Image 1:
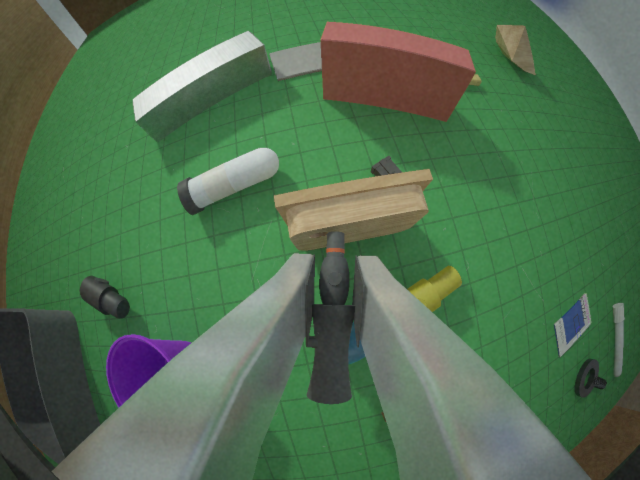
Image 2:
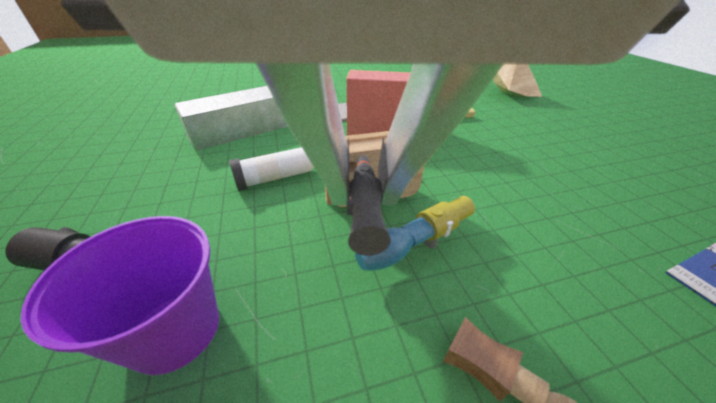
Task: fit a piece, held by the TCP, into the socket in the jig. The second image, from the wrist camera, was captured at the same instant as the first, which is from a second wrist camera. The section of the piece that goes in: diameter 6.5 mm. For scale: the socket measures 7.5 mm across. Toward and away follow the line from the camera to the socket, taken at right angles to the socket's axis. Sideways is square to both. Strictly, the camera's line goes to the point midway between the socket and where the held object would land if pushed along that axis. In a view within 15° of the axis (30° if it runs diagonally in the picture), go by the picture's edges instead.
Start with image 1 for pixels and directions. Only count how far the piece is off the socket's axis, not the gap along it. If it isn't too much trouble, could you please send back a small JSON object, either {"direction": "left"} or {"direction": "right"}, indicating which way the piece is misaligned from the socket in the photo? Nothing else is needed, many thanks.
{"direction": "right"}
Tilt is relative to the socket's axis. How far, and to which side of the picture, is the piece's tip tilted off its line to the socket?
13° to the right
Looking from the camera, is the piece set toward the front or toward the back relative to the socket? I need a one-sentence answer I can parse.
It is set toward the front.
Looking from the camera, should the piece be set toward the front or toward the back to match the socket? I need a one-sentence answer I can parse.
It should be set toward the back.
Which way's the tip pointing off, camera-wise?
Away from the camera.
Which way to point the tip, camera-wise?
Toward the camera.
